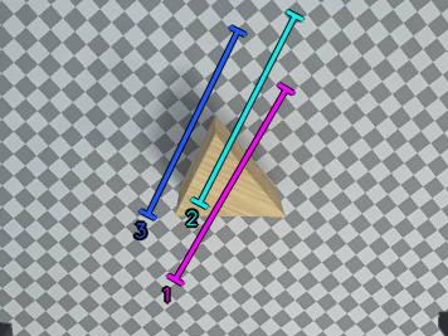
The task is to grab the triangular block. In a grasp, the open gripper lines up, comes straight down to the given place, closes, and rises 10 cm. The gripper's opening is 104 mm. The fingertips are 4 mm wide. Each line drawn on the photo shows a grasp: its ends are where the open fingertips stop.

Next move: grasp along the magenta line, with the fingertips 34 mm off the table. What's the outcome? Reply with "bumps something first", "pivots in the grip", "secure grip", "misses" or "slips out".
secure grip
